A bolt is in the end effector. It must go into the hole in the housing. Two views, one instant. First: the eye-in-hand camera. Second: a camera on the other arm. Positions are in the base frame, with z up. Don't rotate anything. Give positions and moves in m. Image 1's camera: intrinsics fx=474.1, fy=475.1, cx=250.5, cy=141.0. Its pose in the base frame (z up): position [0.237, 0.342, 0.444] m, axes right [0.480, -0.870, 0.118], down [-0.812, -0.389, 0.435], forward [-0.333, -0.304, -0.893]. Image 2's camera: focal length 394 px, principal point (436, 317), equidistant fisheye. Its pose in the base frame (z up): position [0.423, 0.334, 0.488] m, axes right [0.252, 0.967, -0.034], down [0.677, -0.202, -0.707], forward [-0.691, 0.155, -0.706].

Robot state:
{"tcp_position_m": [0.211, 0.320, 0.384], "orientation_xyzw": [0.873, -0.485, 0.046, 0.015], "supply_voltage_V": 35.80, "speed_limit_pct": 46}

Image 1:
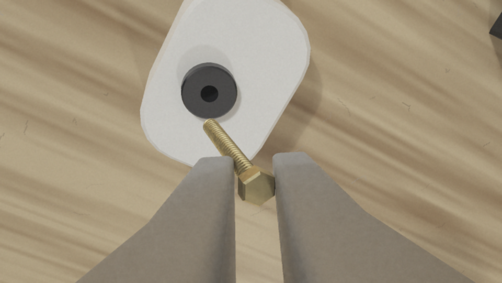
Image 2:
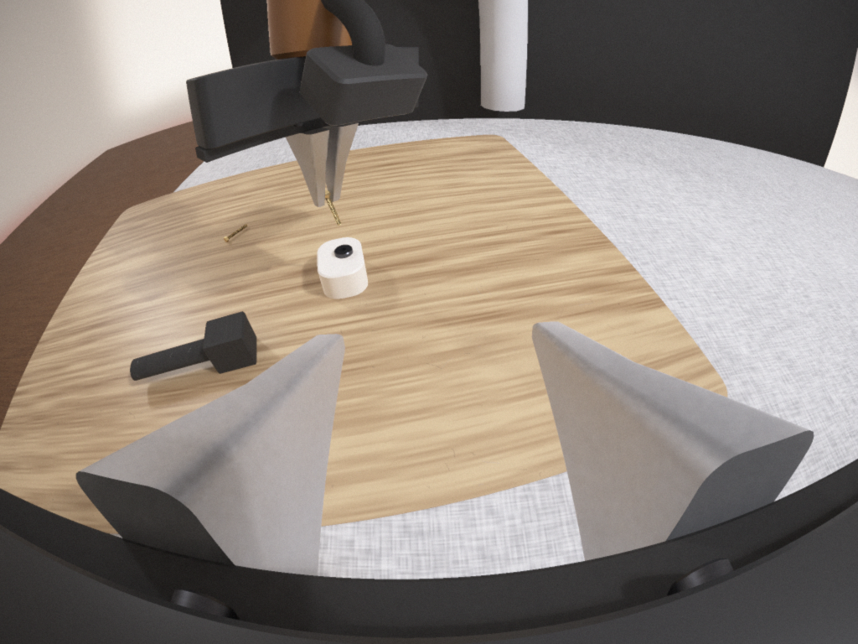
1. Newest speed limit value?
46%
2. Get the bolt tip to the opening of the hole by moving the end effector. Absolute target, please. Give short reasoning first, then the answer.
Now at [0.211, 0.320, 0.384]
Move by [-0.001, -0.001, -0.020]
x: 0.211 - 0.001 = 0.210
y: 0.320 - 0.001 = 0.319
z: 0.384 - 0.020 = 0.364
So: [0.210, 0.319, 0.364]
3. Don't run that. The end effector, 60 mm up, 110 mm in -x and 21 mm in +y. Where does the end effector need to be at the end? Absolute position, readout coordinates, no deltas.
[0.101, 0.341, 0.444]
